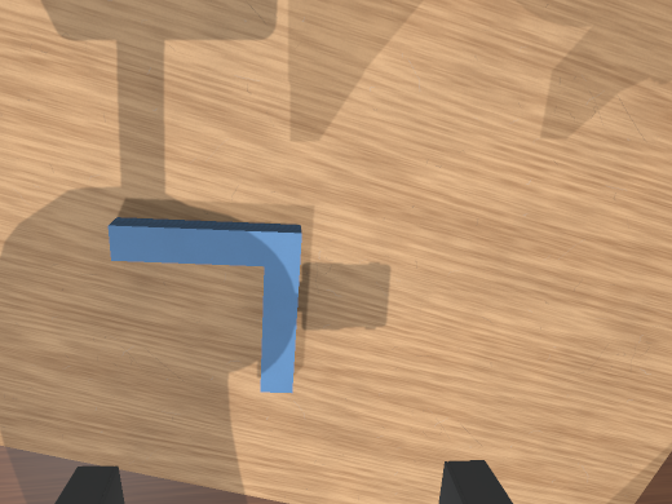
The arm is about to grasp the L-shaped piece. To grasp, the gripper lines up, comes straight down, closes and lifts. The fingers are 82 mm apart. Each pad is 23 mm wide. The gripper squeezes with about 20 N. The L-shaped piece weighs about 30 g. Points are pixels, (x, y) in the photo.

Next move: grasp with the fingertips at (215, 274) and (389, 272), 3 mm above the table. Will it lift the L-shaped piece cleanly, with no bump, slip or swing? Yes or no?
No
